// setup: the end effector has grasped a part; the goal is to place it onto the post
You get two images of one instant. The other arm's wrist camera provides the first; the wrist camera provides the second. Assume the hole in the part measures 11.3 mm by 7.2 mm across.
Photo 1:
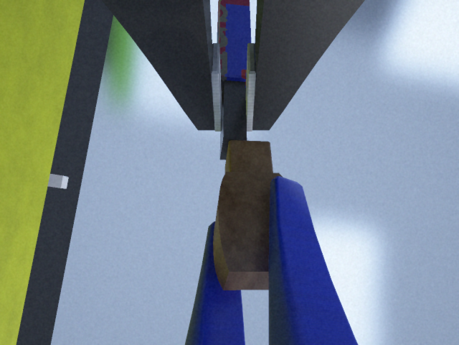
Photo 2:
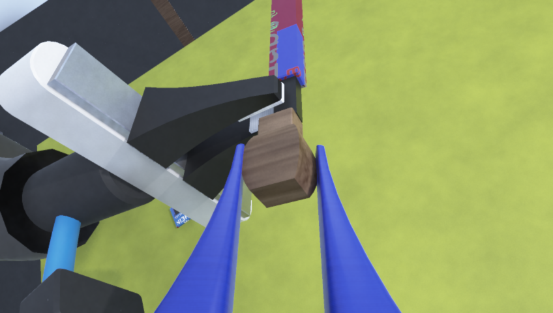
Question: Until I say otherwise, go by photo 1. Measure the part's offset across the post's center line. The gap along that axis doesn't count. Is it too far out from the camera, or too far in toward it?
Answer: Too far in toward the camera, 1 mm.
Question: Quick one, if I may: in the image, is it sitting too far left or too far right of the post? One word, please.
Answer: right
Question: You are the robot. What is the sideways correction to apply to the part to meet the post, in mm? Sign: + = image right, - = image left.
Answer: -4 mm
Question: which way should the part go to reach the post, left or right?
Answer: left
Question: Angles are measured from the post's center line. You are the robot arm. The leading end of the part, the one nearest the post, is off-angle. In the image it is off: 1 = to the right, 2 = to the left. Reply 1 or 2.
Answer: 2
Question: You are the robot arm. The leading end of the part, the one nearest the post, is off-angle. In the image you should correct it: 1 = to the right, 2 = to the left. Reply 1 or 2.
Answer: 1
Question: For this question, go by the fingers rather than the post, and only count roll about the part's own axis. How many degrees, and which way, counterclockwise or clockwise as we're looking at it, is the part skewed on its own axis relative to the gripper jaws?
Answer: 26 degrees counterclockwise
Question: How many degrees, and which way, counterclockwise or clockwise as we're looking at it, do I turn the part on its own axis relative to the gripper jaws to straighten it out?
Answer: 26 degrees clockwise
